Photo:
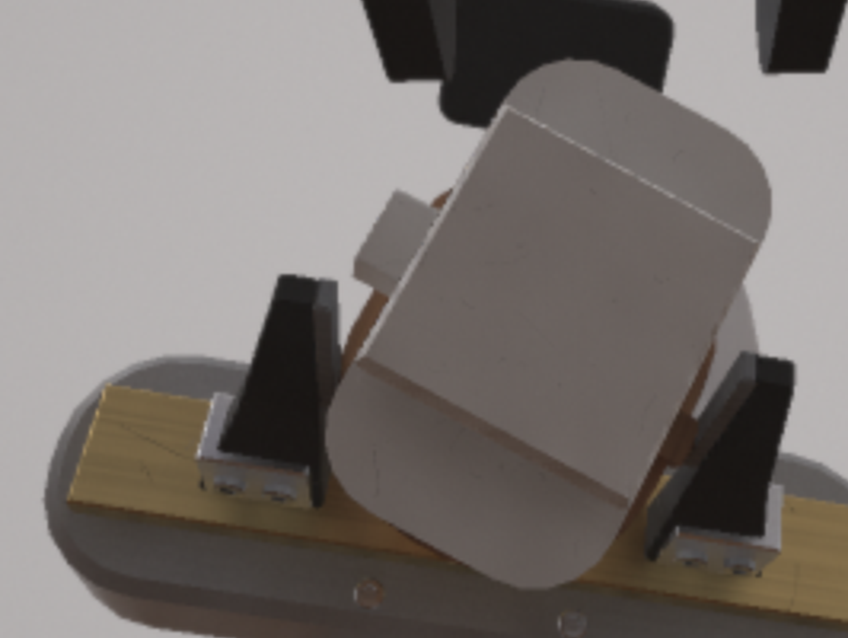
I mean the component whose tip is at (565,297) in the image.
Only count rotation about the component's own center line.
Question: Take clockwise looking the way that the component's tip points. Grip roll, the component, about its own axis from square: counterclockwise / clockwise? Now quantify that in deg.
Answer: counterclockwise, 18.9°
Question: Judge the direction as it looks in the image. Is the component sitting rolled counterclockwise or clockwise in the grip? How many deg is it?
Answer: clockwise, 18.9°
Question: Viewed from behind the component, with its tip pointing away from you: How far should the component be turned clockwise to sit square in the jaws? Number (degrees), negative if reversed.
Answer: 18.9
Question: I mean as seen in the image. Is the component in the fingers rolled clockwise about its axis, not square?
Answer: yes
